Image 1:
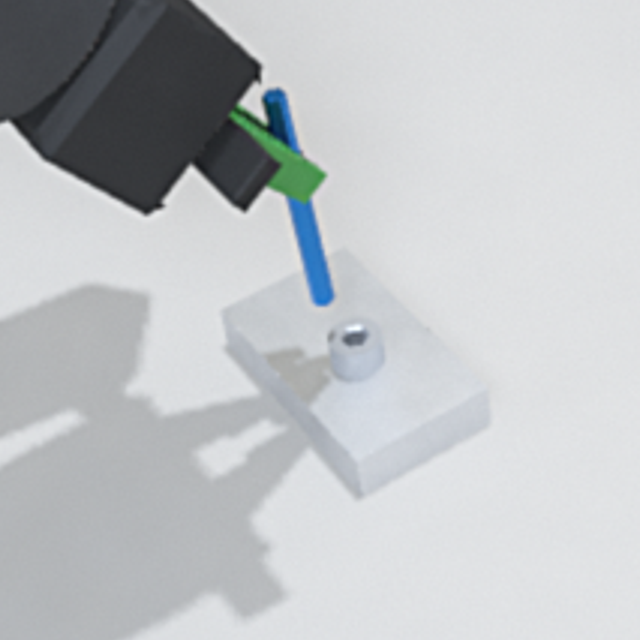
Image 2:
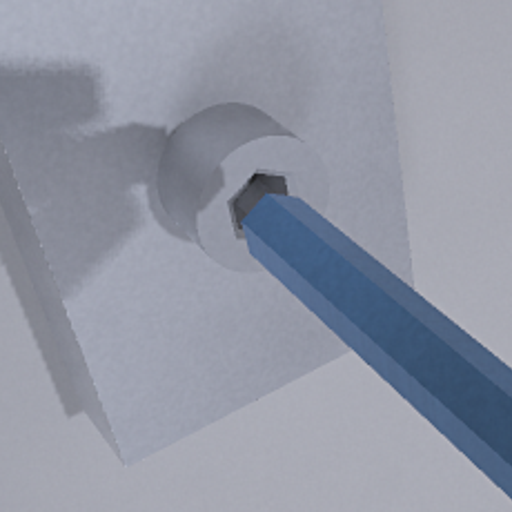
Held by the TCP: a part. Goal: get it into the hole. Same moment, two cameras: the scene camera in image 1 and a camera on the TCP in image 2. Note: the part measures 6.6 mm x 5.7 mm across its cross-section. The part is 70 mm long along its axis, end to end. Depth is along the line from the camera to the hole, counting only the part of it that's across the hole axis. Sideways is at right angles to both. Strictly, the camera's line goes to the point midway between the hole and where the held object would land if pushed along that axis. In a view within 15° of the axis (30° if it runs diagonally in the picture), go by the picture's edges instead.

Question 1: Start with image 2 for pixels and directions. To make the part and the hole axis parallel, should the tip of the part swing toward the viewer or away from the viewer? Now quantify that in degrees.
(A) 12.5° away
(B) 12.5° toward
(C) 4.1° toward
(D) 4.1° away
C
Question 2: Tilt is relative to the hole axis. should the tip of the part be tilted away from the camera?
no
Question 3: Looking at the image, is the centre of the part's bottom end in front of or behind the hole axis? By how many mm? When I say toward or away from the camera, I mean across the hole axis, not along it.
in front, 8 mm
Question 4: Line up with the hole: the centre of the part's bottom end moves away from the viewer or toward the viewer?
away
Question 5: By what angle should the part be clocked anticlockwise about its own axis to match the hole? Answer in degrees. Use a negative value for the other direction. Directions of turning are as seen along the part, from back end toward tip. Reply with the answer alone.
-0.3
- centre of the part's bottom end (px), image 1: (323, 300)
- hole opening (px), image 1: (354, 336)
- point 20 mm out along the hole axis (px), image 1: (346, 281)
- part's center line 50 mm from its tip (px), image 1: (288, 155)
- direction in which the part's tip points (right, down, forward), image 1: [0.13, 0.85, 0.52]
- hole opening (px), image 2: (265, 206)
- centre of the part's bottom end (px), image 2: (272, 223)
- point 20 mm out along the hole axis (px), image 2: (376, 300)
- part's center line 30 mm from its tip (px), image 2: (465, 391)
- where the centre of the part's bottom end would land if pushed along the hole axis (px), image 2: (211, 170)
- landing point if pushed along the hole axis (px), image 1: (328, 331)
